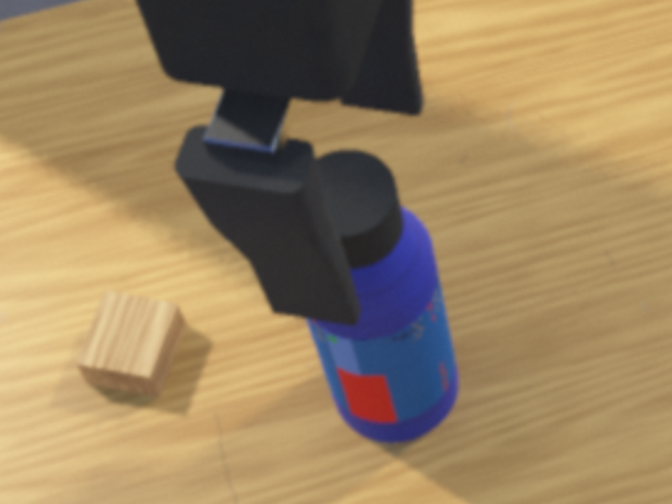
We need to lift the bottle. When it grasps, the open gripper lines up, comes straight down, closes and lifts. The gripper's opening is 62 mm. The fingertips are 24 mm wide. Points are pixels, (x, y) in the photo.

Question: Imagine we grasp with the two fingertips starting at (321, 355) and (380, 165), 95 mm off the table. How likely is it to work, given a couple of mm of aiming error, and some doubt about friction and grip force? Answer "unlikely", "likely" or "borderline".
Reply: likely
